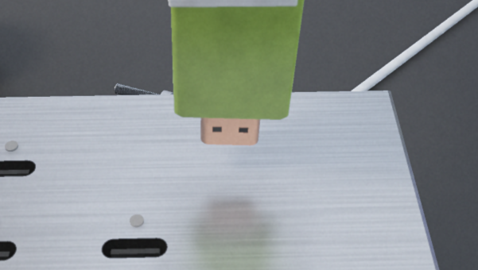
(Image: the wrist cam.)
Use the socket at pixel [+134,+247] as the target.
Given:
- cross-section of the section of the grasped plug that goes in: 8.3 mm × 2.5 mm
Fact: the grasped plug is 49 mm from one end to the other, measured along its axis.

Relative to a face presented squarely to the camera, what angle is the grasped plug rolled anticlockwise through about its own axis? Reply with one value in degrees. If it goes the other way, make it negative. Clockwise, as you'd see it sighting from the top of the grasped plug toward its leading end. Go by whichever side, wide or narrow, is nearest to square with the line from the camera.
2.2

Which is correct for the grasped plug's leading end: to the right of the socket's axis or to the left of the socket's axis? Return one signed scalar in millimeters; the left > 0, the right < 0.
-14.5

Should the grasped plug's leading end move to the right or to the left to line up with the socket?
left

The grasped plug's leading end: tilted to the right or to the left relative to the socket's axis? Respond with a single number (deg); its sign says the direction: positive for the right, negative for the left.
-2.6

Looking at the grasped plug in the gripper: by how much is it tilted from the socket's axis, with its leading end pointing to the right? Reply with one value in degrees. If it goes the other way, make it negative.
-2.6

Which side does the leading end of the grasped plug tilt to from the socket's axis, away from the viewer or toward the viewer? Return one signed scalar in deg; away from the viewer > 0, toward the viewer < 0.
-1.1

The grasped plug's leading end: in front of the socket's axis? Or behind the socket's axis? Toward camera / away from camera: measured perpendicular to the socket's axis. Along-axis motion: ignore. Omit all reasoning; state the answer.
behind
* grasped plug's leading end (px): (229, 139)
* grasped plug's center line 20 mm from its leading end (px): (235, 26)
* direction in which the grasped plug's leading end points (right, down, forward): [-0.04, 0.71, 0.70]
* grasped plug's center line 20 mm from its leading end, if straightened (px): (228, 28)
